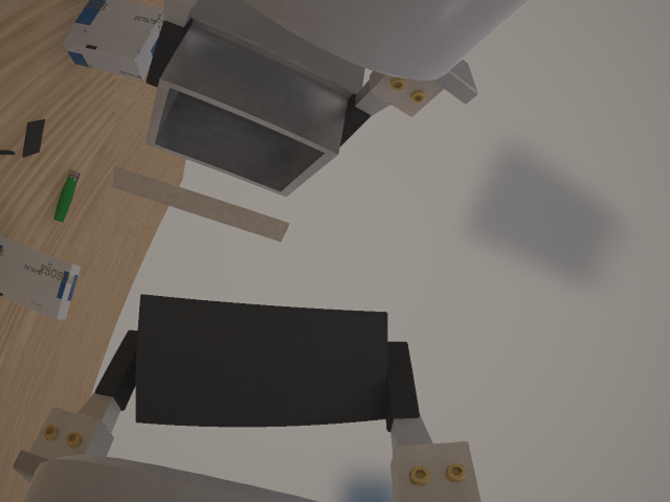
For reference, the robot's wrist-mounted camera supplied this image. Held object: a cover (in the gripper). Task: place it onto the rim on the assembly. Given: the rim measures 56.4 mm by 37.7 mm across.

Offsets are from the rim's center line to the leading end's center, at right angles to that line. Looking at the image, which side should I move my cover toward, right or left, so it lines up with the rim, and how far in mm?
Left, 19 mm

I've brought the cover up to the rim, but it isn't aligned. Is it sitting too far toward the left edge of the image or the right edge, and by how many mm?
The right edge, 19 mm

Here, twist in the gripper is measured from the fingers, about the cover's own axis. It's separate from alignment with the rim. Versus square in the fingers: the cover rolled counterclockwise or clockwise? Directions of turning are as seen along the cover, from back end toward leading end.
clockwise

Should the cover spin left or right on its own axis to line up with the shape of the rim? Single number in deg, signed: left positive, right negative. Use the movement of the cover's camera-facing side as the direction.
-7.9

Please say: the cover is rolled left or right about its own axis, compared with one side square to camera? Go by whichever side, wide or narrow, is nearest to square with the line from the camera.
right

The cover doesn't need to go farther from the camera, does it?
No, it doesn't.

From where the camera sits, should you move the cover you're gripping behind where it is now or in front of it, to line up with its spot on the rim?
In front

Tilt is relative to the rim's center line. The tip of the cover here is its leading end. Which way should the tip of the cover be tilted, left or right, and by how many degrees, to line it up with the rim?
Right, 9.2 degrees

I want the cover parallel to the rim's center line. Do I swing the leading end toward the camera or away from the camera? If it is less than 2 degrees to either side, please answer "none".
away

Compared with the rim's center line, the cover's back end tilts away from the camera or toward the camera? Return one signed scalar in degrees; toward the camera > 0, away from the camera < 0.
-3.6
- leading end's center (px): (255, 311)
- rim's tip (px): (232, 146)
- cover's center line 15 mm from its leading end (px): (253, 363)
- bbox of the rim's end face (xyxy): [145, 78, 338, 197]
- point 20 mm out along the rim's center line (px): (215, 201)
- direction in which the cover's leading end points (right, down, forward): [0.02, -0.97, 0.24]
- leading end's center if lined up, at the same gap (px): (189, 293)
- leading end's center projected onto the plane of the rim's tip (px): (287, 168)
